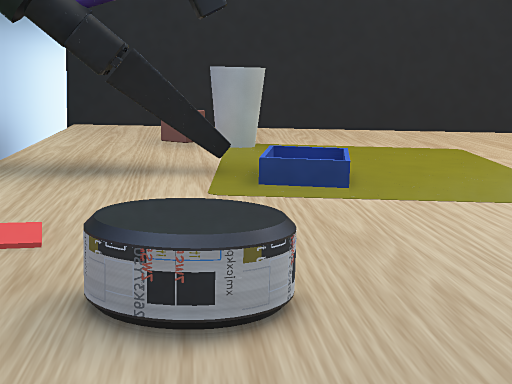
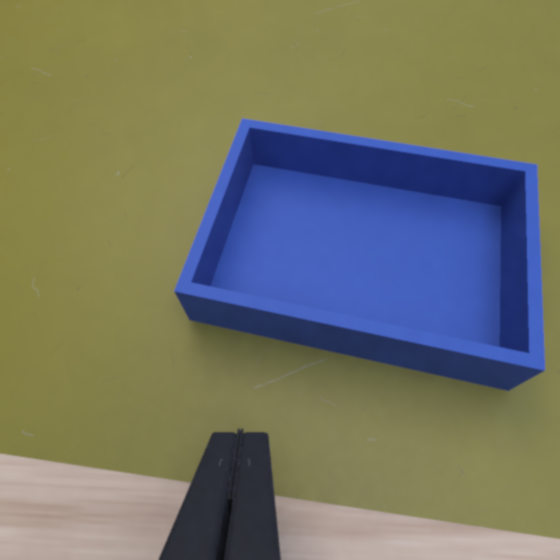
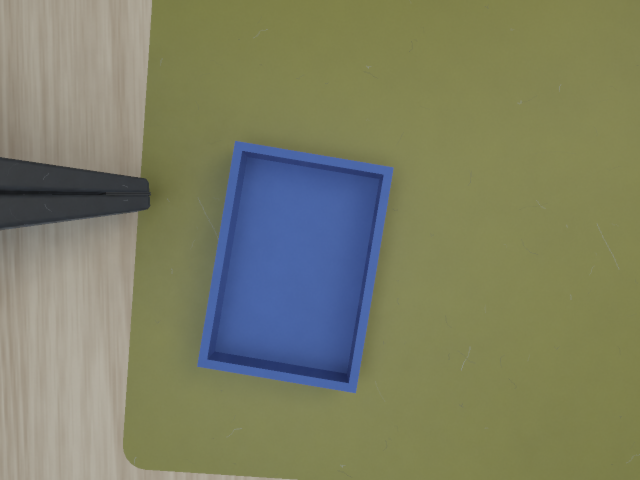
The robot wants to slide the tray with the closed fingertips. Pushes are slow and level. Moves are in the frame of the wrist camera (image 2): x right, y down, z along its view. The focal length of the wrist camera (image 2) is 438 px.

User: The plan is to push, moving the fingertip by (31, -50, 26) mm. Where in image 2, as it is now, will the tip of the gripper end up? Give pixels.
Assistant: (347, 264)

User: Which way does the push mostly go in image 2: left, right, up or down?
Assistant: up

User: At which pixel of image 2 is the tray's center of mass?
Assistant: (361, 248)

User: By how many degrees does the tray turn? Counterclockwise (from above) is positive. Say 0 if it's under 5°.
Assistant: 0
